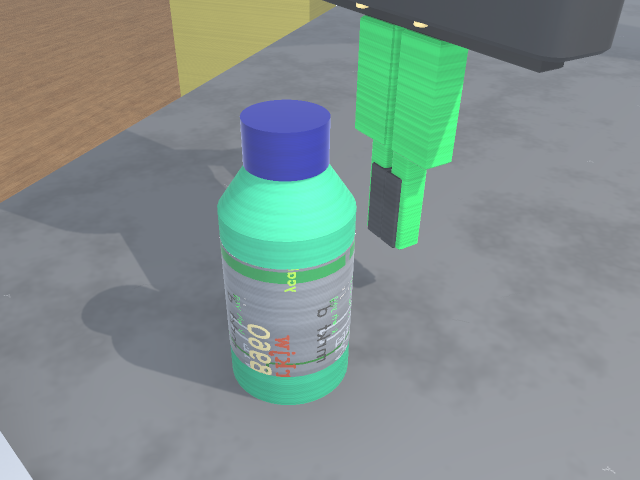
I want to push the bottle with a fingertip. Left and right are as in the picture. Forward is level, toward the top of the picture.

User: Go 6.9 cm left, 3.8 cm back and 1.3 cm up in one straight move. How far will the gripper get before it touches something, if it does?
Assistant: About 3.7 cm
